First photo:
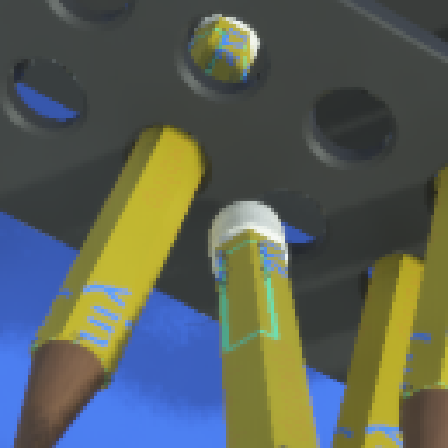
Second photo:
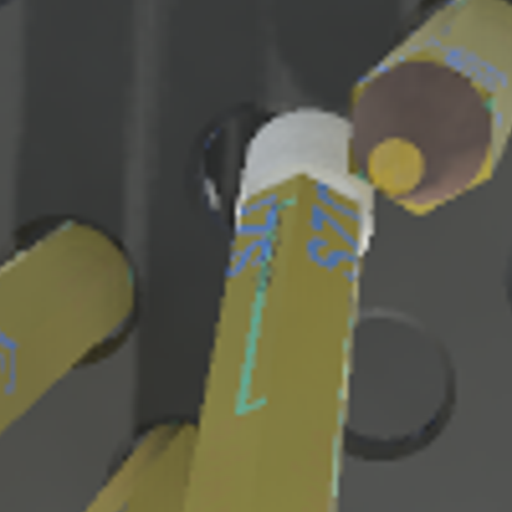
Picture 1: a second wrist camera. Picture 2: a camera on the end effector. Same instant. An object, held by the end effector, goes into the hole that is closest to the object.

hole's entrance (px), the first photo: [287, 227]
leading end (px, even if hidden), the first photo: [246, 232]
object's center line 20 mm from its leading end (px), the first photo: [254, 302]
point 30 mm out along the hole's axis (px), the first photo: [233, 388]
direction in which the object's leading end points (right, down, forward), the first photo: [-0.08, -0.48, 0.87]
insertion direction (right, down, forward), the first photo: [0.18, -0.67, 0.72]
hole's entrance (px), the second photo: [263, 181]
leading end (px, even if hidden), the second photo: [311, 162]
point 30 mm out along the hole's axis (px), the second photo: [184, 254]
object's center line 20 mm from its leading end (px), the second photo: [289, 317]
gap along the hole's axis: 5.1 mm
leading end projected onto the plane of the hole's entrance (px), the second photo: [321, 152]
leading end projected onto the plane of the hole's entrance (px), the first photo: [255, 208]
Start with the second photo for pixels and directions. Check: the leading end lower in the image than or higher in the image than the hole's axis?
higher
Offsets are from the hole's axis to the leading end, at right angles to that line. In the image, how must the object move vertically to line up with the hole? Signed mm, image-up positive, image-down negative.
-2.1 mm
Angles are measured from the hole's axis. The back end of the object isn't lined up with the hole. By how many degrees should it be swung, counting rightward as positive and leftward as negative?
-3°
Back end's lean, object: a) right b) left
a
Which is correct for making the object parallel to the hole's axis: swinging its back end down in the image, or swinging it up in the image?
up
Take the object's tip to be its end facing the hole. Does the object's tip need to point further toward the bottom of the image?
Yes
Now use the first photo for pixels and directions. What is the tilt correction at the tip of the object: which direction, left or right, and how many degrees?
Right, 10°
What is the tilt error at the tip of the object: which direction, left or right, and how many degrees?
Left, 10°
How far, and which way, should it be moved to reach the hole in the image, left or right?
4.5 mm right
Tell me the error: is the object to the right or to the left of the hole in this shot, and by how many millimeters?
To the left, 4.5 millimeters
